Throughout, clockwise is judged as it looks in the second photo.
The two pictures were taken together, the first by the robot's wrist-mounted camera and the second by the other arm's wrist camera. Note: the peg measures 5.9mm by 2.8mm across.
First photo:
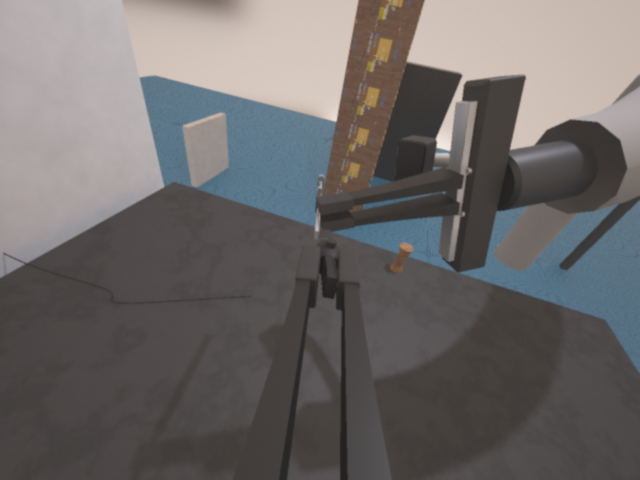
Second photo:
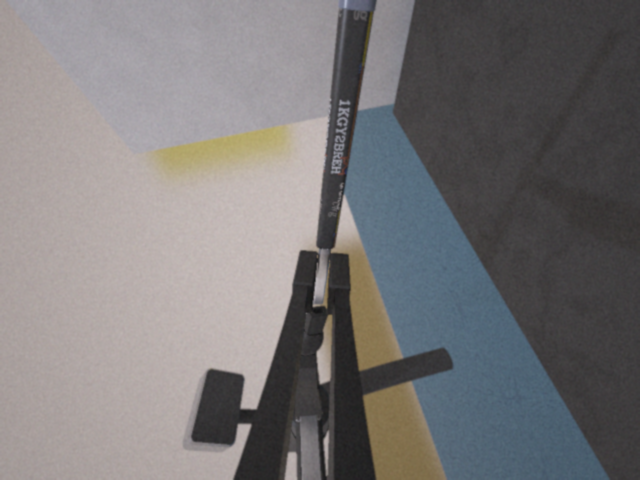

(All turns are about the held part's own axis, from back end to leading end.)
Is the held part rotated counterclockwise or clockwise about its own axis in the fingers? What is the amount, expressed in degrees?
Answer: 9° counterclockwise

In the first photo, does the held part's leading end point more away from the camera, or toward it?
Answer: Away
